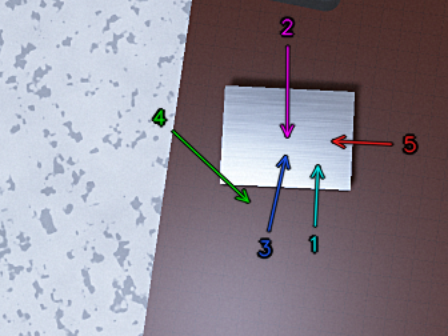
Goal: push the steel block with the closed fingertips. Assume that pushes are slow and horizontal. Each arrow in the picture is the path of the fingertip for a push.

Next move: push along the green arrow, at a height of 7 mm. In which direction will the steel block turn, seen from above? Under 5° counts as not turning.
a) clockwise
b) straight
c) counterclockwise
c
